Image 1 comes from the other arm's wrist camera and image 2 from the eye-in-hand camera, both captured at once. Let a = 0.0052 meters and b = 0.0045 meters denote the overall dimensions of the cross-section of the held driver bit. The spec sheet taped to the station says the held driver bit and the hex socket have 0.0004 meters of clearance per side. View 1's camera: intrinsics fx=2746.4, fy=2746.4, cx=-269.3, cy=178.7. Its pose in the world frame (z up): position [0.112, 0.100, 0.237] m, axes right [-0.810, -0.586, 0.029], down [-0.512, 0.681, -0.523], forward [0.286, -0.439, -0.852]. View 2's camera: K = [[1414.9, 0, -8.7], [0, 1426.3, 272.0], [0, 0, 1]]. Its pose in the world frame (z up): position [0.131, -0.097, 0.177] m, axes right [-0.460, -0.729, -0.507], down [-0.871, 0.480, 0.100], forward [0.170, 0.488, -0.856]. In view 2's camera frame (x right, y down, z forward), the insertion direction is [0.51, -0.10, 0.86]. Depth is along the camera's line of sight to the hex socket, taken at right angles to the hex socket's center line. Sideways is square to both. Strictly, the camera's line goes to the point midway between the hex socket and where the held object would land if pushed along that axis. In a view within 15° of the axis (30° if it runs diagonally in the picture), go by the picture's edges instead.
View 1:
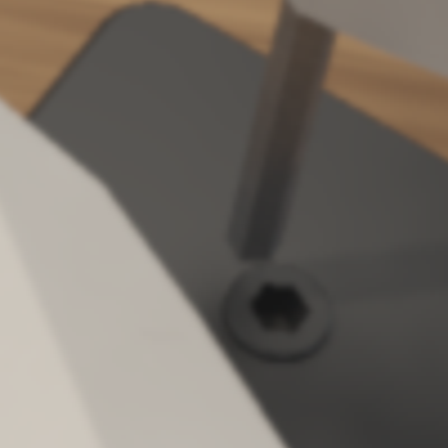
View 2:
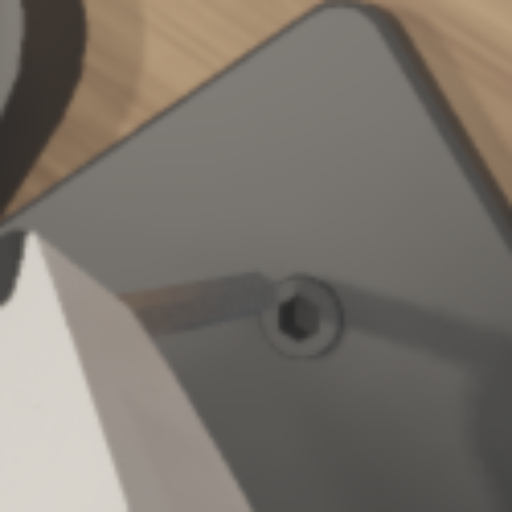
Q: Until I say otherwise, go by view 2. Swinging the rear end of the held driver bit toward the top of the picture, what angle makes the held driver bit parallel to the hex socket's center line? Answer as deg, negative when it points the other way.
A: -3

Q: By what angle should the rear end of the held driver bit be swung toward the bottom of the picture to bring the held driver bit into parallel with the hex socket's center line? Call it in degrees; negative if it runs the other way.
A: 3

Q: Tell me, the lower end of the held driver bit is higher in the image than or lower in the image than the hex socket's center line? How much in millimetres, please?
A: Higher, 5 mm

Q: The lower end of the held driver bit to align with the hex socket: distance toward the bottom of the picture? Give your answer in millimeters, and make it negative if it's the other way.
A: 5

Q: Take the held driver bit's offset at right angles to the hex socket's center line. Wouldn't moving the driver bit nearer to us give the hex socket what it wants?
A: Yes
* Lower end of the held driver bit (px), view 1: [252, 243]
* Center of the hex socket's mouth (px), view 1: [279, 307]
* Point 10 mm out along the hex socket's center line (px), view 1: [301, 255]
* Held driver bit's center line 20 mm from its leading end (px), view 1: [282, 126]
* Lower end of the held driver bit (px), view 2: [258, 292]
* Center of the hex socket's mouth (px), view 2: [298, 318]
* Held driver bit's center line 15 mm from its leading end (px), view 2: [204, 303]
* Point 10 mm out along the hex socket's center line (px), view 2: [270, 329]
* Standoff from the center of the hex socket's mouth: 7 mm
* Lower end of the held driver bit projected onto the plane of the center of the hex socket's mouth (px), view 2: [279, 285]
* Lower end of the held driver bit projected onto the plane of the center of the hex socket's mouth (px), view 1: [237, 282]
